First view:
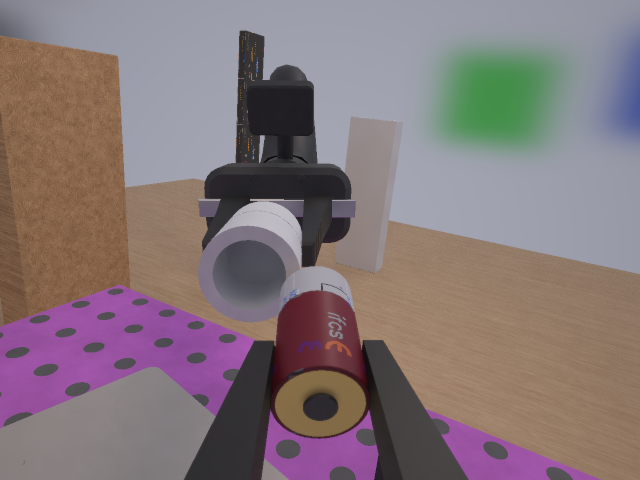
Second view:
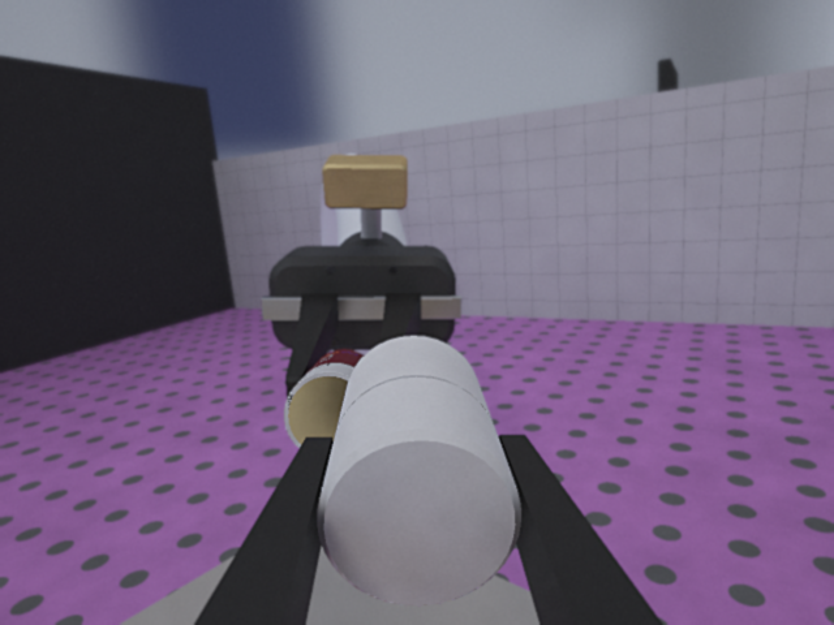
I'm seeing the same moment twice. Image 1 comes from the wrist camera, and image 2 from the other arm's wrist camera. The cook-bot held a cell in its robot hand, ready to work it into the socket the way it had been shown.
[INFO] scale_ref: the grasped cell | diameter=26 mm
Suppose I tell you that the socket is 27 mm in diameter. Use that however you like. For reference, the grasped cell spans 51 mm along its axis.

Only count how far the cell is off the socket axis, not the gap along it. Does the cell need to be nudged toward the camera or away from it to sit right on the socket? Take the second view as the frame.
Toward it
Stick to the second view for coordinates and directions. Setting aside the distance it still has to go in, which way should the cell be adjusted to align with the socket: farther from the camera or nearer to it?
Nearer
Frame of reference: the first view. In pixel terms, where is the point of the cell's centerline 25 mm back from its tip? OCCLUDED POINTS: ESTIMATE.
(317,341)
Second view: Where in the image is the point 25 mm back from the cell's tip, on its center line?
(338,397)
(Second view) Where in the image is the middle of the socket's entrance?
(413,400)
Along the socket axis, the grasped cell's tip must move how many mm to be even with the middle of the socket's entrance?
4.4 mm
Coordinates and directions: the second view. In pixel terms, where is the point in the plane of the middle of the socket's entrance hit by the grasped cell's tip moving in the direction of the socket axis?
(326,422)
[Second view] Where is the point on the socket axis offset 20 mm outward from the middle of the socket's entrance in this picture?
(411,373)
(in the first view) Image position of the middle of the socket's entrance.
(249,275)
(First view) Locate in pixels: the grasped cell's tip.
(315,296)
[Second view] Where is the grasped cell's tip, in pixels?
(328,415)
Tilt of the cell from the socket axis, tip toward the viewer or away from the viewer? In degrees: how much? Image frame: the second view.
11° toward
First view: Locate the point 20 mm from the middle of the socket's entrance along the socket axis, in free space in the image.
(241,296)
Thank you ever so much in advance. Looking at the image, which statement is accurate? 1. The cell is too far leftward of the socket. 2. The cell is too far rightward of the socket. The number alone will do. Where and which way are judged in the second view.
1
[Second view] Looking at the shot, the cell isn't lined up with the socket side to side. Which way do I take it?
Right
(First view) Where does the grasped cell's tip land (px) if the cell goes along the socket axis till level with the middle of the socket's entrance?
(315,292)
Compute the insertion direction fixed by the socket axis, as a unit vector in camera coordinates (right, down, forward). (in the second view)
[0.03, 0.27, -0.96]
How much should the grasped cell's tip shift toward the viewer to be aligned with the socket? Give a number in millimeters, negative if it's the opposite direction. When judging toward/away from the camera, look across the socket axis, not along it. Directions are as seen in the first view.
2.4
